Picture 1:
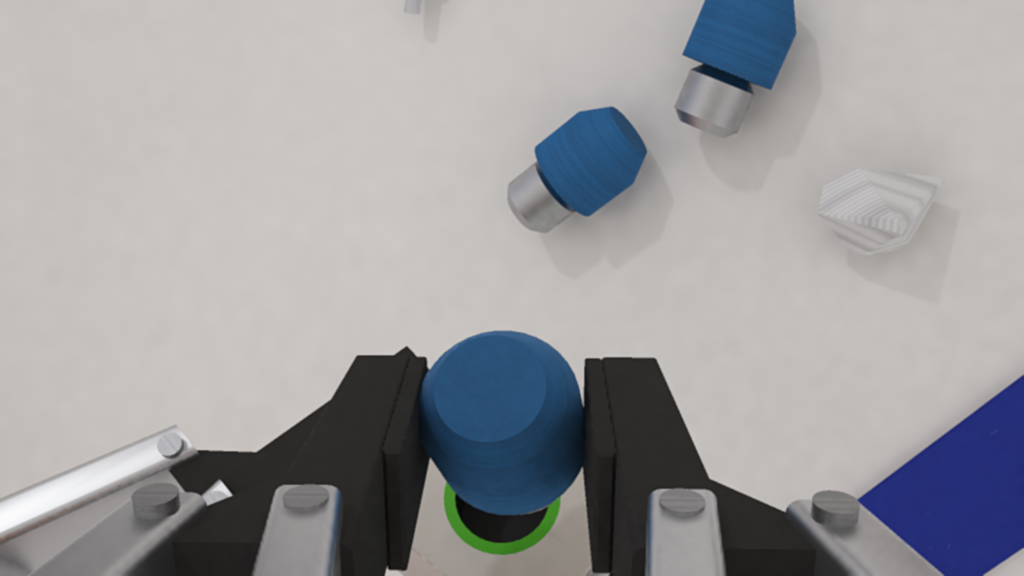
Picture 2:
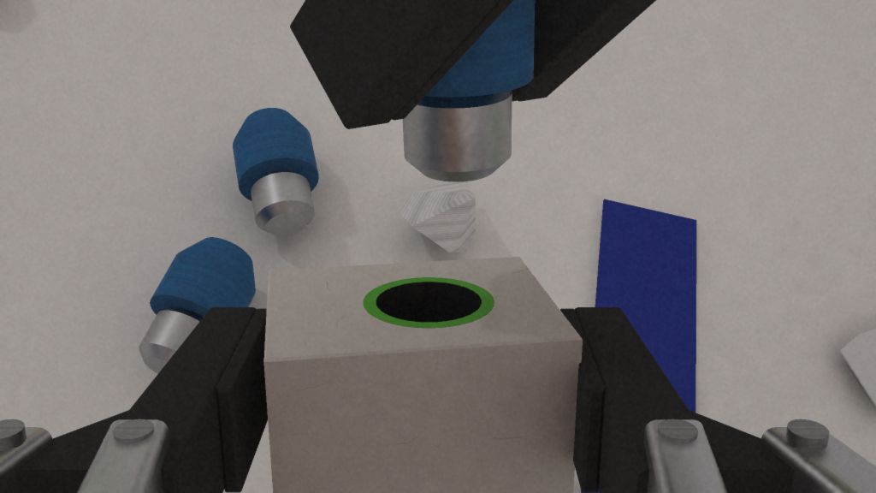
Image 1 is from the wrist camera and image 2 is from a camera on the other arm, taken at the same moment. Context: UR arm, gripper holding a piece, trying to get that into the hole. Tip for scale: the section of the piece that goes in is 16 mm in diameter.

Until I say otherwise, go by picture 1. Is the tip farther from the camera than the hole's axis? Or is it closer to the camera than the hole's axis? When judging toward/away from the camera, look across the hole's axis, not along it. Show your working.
Picture 1: tip at (523, 467), hole at (502, 496)
Picture 2: tip at (458, 168), hole at (428, 301)
Let g be the gap along the axis, d the offset away from picture 1's camera, and s the offset to the right in picture 1
s ≈ 4.0 mm
In picture 1 it looks 3.9 mm out along the axis: 0.31 g + 0.95 d - 0.03 s = 3.9
In picture 2 it looks 19.8 mm out along the axis: 0.92 g + 0.23 d + 0.31 s = 19.8
Solving: g = 20.8 mm, d = -2.6 mm
Final answer: Closer

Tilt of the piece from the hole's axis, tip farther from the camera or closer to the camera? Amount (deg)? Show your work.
If it were straight, the piece would be seen about 20° from end-on
It's seen about 18° from end-on
Its tail end leans 20 - 18 = 2° closer to the camera, so its tip points farther from the camera
Final answer: 2° farther

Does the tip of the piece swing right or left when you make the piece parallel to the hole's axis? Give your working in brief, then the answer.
Tip at (523, 467)
30 mm back along its center line: (495, 400)
If it were straight, that would be at (517, 388)
The difference has a component of 23.6 px left
At about 7.7 px/mm, that's 23.6 / 7.7 = 3.1 mm
Its tail end leans asin(3.1 / 30) = 6° that way, so its tip points right
Final answer: Left
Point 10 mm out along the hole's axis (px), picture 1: (499, 477)
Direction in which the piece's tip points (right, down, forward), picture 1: [0.13, 0.45, 0.89]
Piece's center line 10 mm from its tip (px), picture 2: (456, 103)
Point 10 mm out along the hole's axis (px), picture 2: (428, 240)
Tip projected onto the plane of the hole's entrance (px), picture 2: (456, 297)
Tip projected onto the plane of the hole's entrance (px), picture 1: (526, 508)
